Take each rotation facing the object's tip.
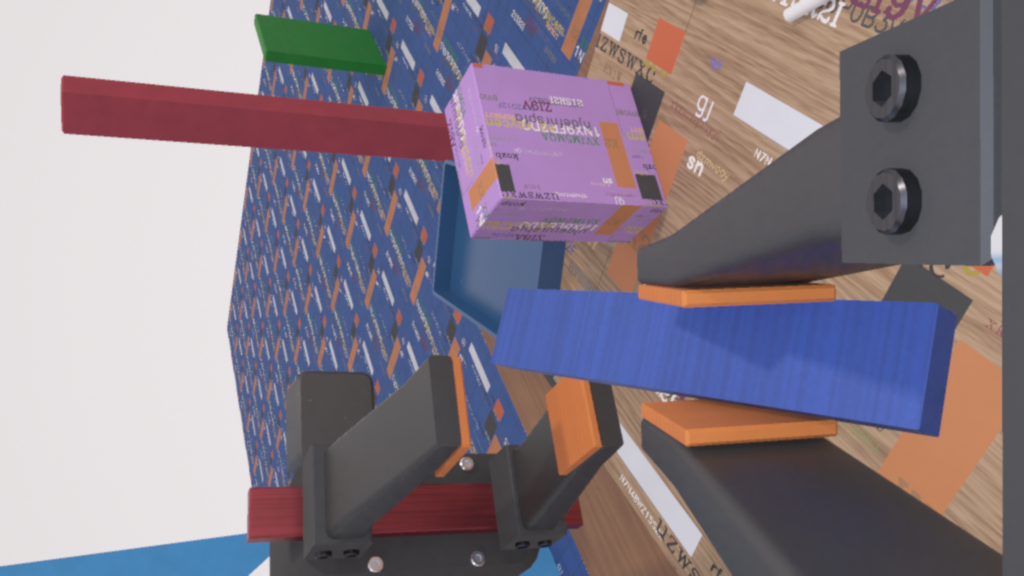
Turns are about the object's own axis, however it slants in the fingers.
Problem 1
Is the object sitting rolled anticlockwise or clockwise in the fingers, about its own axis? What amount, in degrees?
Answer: Anticlockwise, 19°
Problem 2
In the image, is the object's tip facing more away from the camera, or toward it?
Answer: Away
